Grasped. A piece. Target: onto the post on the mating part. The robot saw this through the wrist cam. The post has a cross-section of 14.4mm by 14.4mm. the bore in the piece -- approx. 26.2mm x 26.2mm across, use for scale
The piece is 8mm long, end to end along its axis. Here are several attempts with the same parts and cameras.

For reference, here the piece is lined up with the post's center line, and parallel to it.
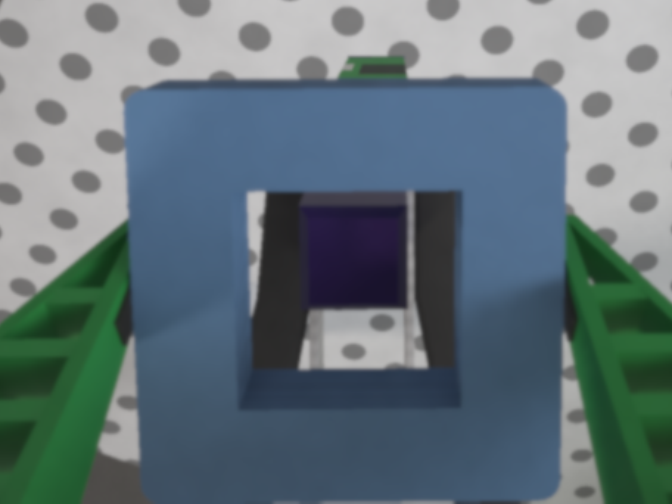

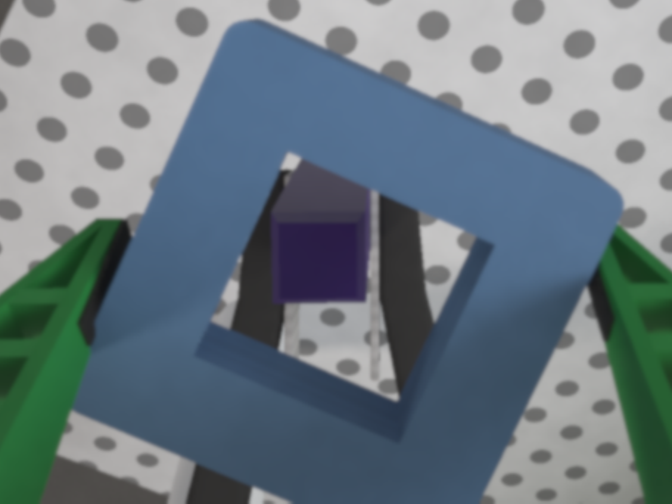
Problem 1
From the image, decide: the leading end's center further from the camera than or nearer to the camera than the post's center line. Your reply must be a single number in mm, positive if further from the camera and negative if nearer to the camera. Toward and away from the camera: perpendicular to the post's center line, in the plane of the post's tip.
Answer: -6.1
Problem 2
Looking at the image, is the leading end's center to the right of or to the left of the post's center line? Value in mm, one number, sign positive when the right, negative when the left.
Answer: 4.2
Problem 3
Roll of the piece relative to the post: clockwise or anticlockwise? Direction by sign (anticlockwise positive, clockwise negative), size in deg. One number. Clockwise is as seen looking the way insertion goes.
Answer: -25
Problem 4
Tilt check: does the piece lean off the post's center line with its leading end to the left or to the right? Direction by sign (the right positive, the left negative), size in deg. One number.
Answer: -1
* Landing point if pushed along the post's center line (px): [353, 228]

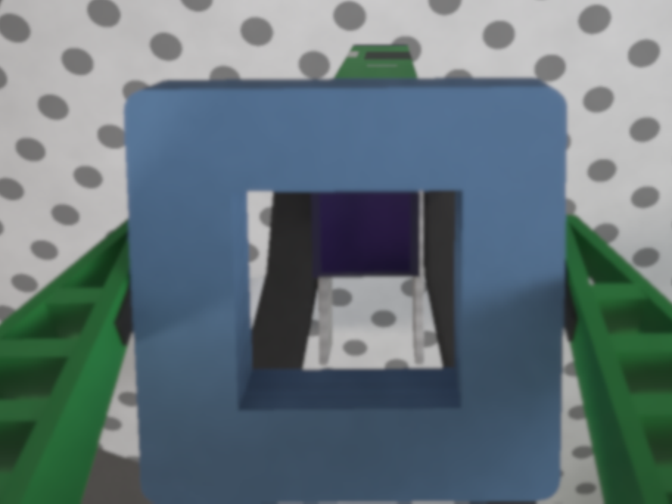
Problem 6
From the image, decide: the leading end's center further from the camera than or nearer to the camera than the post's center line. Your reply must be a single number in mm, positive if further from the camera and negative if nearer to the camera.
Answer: 4.4
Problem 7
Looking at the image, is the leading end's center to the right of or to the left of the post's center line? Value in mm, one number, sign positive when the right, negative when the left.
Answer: -1.1
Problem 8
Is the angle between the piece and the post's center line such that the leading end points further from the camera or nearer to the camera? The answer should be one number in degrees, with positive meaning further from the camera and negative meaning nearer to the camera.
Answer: 0
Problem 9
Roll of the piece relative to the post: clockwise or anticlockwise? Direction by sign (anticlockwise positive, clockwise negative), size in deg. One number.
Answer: 0
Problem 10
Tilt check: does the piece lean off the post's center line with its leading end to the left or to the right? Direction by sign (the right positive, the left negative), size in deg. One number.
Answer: 0
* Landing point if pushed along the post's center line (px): [353, 260]

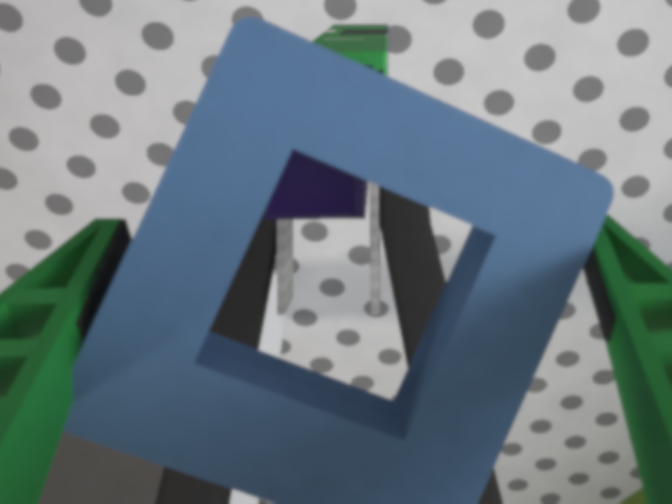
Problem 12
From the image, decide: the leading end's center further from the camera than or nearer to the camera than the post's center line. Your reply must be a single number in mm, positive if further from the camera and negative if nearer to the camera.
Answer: 9.3
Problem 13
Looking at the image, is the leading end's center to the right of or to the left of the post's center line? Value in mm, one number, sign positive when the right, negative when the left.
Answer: 7.5
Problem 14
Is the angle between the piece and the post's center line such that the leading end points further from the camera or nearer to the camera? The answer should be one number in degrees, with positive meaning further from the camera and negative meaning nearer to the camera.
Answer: 6
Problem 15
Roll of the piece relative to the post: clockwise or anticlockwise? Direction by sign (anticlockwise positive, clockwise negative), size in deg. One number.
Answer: -26
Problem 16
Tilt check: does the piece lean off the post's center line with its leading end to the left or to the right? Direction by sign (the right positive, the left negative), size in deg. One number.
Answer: -7
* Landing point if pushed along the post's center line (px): [347, 248]

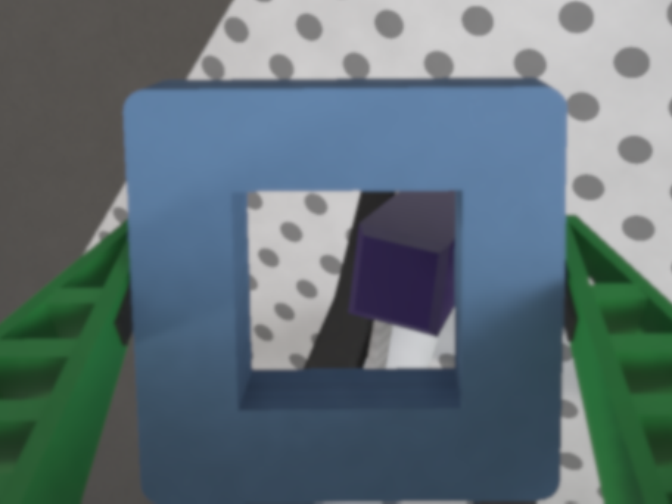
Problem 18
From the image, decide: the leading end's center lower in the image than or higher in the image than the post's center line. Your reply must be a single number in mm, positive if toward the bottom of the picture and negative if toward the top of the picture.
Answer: -7.2
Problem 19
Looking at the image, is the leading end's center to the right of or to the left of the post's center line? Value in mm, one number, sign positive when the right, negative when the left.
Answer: -0.7
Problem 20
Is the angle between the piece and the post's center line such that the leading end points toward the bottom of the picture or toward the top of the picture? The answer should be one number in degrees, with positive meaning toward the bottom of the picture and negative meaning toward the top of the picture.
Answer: -4
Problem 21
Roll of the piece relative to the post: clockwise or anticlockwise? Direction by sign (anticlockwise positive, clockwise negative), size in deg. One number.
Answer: 7
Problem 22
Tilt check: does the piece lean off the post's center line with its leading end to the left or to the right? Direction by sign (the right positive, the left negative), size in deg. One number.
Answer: -18
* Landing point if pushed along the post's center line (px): [390, 234]
